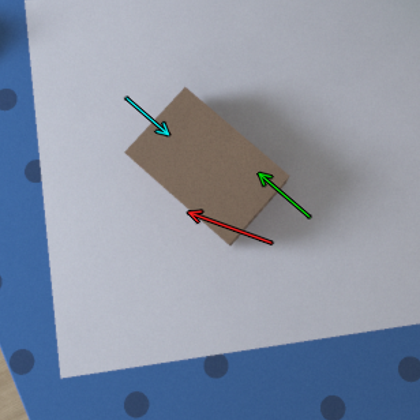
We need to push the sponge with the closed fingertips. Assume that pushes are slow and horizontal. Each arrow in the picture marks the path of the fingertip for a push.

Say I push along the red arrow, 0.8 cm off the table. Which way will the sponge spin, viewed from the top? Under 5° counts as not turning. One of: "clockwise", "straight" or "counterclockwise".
clockwise
